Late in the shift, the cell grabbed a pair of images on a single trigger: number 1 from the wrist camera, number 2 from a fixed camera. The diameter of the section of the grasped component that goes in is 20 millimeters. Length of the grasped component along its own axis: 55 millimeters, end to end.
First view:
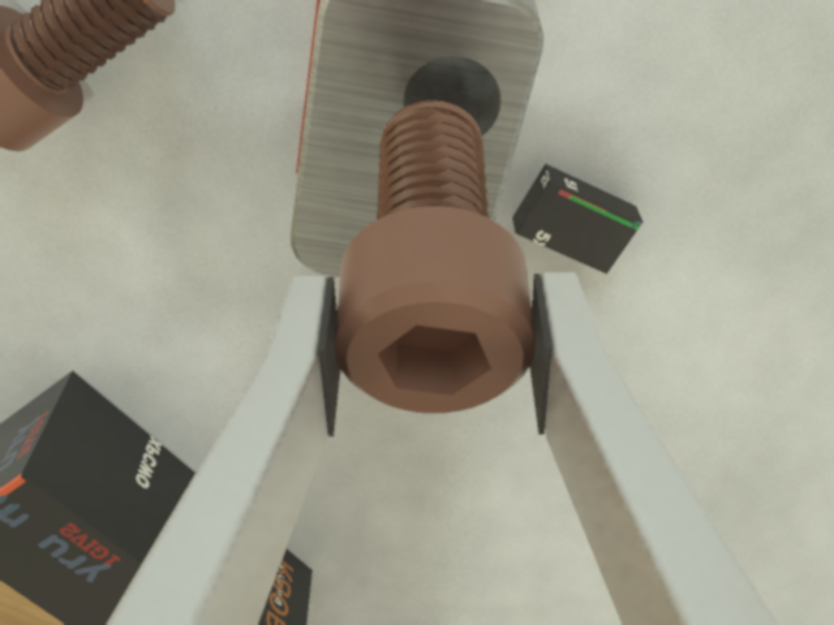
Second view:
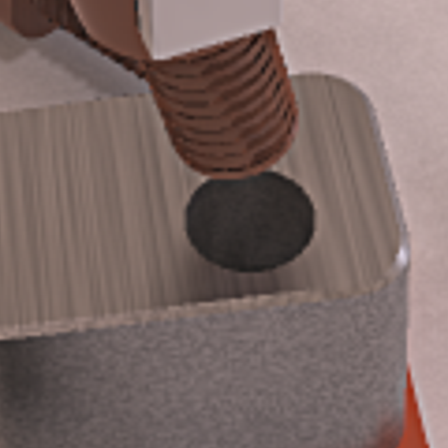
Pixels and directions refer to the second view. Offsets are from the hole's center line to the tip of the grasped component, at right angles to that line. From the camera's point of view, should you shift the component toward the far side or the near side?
The near side
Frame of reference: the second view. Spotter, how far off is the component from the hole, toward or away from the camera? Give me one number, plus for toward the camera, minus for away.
-4.2 mm
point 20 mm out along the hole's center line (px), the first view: [454, 149]
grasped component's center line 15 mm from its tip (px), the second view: [214, 67]
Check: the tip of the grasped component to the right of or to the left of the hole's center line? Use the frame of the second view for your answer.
left
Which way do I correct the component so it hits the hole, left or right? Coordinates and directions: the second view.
right
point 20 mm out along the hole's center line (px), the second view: [244, 135]
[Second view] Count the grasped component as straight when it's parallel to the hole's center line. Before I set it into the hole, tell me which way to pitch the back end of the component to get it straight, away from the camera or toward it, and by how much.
Away from the camera by 3°
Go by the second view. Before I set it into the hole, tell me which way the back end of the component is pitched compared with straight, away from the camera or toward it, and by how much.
Toward the camera by 3°
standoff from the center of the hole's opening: 16.6 mm
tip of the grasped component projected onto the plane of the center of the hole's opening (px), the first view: [430, 102]
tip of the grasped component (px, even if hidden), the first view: [431, 140]
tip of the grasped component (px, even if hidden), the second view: [235, 128]
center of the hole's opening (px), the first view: [452, 102]
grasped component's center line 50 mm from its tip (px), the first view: [434, 338]
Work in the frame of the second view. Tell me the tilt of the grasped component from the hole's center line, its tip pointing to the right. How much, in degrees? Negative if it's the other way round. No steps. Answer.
9
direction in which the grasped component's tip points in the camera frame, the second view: [0.30, 0.66, 0.68]
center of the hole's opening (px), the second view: [249, 218]
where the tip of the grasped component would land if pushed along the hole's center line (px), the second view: [240, 197]
